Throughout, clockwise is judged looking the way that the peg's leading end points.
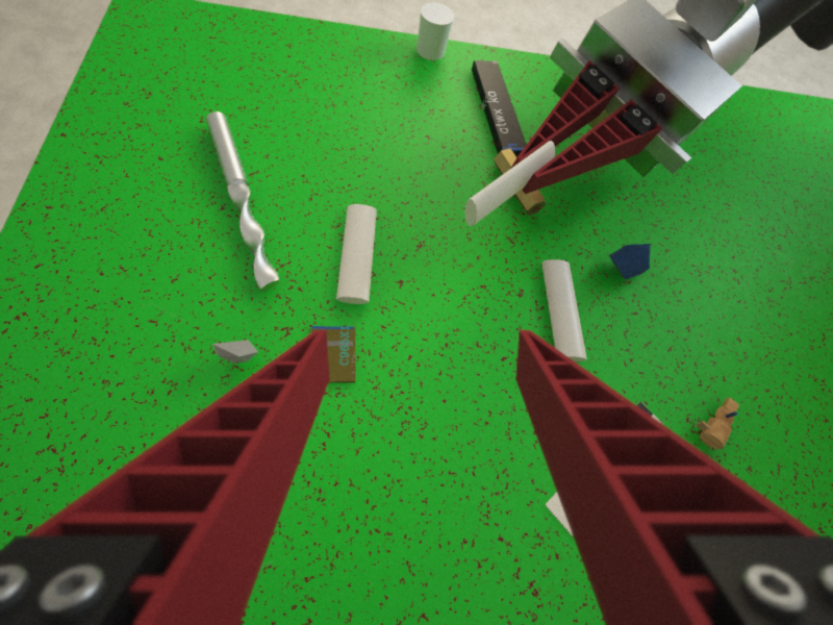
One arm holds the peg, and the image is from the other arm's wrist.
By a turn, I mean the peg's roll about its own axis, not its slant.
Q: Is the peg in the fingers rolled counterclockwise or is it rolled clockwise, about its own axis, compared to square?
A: clockwise
